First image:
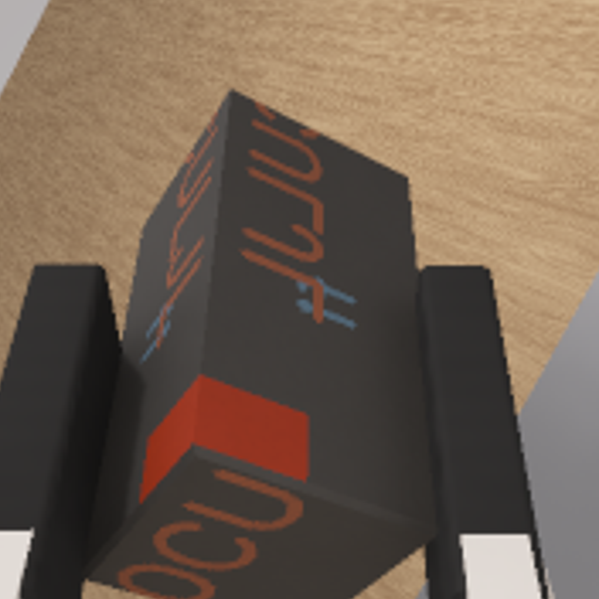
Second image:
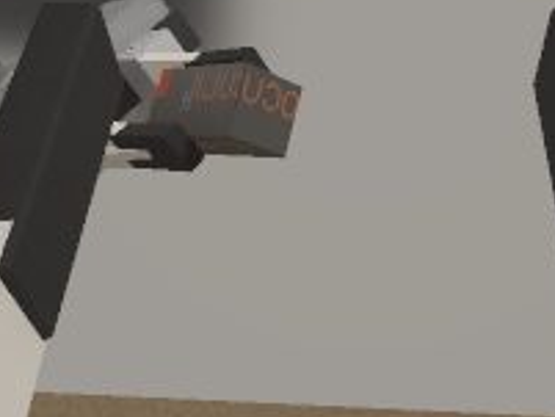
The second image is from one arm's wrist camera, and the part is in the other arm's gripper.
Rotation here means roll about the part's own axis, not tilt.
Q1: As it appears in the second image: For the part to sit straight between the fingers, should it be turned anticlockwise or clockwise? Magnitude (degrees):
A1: clockwise, 31°
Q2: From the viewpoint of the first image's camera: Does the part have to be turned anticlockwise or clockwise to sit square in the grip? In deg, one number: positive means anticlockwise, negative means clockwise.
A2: 31
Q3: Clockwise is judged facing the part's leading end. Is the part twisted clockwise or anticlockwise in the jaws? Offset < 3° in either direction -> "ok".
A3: anticlockwise
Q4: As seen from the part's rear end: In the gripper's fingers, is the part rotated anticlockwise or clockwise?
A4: clockwise
